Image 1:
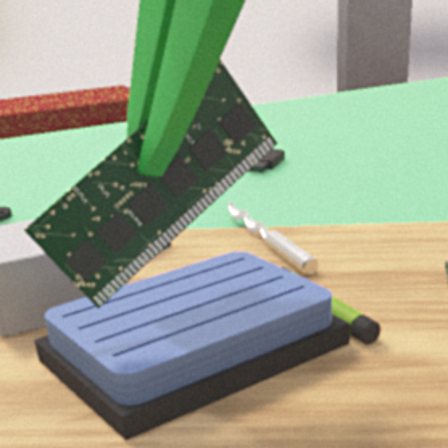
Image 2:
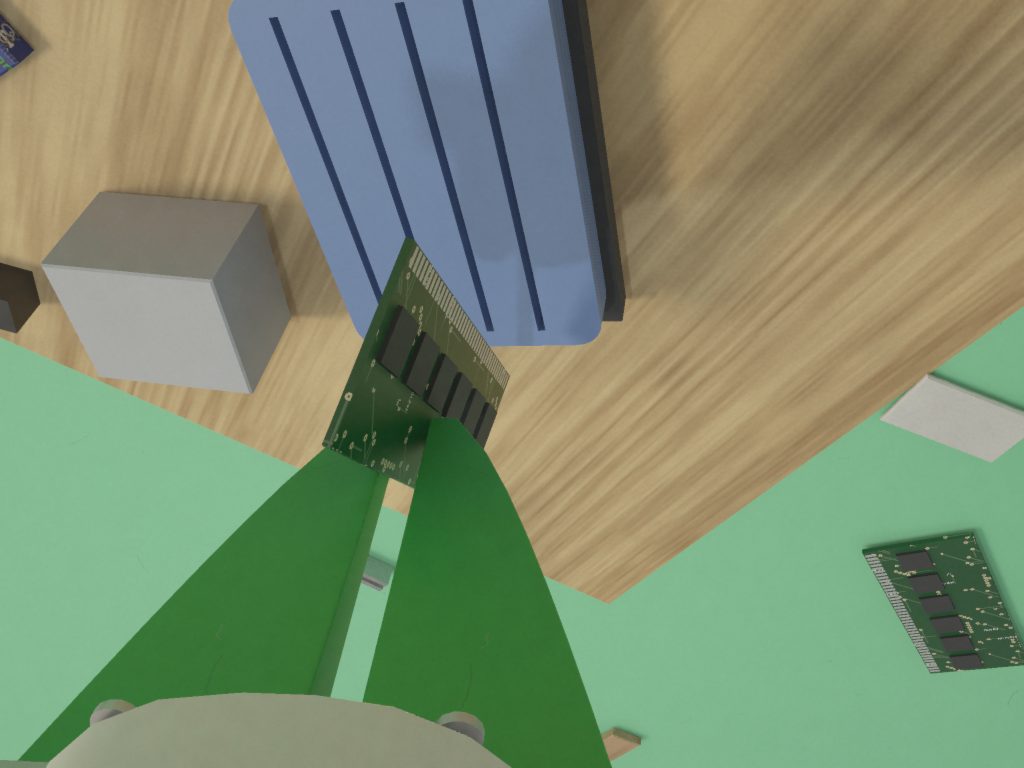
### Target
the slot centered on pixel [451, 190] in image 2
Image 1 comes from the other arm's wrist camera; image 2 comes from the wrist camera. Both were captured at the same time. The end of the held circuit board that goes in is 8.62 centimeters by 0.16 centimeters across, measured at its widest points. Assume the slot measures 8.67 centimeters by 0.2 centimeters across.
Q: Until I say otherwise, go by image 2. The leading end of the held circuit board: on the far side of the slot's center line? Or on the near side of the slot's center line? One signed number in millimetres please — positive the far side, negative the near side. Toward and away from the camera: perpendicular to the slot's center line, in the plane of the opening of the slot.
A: 0.2
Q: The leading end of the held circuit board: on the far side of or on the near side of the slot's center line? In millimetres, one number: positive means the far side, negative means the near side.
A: 0.2
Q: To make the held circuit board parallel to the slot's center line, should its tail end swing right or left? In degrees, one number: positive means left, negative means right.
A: -2.3
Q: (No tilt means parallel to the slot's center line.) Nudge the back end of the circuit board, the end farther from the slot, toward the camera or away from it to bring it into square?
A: Toward the camera
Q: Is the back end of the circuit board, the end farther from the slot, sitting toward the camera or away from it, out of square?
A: Away from it
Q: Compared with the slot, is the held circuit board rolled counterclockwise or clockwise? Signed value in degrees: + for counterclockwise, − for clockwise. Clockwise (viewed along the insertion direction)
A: -9.4
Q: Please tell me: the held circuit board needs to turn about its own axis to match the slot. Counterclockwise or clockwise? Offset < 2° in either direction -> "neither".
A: counterclockwise
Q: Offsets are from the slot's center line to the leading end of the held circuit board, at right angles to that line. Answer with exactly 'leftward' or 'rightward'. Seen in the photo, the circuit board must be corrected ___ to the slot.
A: leftward
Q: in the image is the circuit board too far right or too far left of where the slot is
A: too far right
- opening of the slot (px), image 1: (196, 306)
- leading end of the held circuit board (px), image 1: (189, 224)
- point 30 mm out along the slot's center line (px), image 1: (189, 232)
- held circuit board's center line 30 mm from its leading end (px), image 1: (132, 153)
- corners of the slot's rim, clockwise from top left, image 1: (97, 339), (278, 276), (281, 278), (100, 341)
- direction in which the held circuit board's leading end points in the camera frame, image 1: [0.56, 0.67, 0.49]
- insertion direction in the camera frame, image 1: [0.03, 0.85, 0.53]
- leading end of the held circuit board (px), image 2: (469, 321)
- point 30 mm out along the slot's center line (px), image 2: (419, 276)
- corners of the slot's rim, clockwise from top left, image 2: (396, 11), (406, 10), (493, 326), (485, 327)
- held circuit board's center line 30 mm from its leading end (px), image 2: (415, 462)
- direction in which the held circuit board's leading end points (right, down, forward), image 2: [0.34, -0.92, 0.17]
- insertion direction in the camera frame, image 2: [0.18, -0.72, 0.67]
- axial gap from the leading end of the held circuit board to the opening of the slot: 37.3 mm
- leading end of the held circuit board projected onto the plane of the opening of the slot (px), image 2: (503, 210)
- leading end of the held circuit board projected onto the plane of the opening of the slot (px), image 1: (198, 321)
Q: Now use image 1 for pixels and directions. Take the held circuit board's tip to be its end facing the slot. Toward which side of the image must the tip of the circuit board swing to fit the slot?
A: Left
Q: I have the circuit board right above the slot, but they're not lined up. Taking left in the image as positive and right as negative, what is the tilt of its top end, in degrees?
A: 33.0°
